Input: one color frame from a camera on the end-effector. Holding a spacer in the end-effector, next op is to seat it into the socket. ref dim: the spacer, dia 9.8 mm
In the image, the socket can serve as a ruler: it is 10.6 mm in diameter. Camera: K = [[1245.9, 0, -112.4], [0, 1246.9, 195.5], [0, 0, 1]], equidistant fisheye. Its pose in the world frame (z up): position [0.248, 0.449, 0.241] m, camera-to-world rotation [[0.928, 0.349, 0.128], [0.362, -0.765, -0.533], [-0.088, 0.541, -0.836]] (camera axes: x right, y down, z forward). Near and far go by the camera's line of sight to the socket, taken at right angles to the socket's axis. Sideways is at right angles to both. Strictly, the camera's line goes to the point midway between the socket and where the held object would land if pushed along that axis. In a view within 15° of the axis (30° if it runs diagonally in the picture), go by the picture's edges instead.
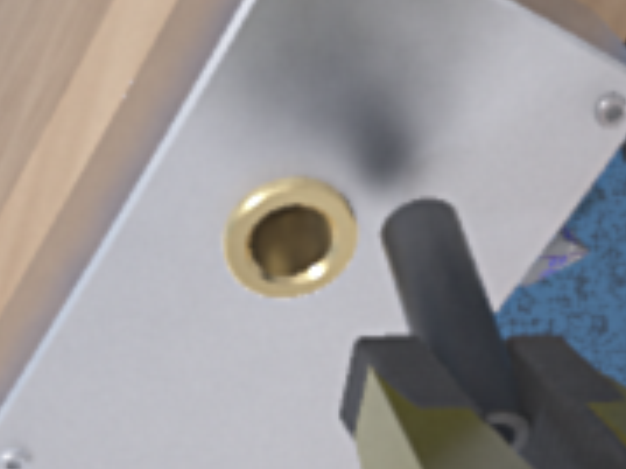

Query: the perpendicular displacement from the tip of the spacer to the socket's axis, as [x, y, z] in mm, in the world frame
[-9.9, -11.5, 0.0]
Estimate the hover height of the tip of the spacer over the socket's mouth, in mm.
5.9 mm
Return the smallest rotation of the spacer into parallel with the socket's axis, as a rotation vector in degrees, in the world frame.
[-8, -5, 0]
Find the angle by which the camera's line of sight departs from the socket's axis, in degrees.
37°
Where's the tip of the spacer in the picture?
(419, 228)
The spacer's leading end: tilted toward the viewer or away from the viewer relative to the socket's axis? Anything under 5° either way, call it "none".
toward
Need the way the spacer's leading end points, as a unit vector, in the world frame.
[-0.08, 0.14, -0.99]
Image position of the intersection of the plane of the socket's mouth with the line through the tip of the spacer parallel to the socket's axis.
(407, 201)
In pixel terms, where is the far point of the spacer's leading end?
(428, 255)
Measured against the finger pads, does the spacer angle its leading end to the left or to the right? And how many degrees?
right, 4°
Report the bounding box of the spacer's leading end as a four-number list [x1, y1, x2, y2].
[380, 197, 459, 258]
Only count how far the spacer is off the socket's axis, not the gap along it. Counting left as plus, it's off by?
-15.2 mm
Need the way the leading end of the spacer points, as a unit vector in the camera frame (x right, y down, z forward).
[0.06, -0.67, 0.74]
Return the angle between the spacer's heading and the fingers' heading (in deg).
23°
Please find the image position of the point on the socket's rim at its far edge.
(305, 276)
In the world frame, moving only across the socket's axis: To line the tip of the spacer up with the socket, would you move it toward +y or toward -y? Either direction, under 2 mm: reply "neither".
-y
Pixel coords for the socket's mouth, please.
(292, 245)
